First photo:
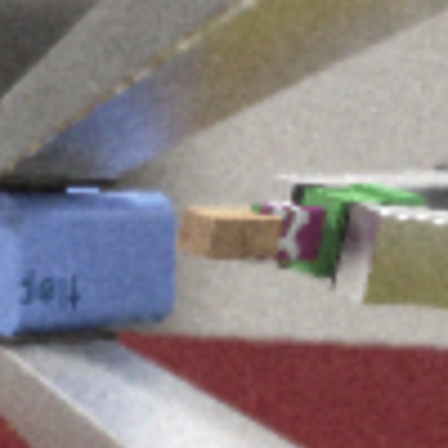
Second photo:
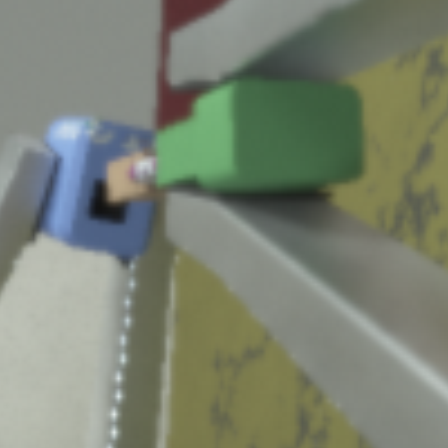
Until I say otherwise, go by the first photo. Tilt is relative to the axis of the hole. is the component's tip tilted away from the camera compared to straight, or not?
no

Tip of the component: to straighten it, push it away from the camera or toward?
Away

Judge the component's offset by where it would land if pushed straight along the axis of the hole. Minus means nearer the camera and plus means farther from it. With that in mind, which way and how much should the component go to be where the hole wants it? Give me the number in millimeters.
-3.6 mm

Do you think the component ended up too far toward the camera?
No

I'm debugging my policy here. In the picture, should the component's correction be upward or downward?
Downward

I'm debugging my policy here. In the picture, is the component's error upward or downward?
Upward

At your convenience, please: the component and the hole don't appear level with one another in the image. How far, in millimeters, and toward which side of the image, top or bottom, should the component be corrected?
Toward the bottom, 2.1 mm
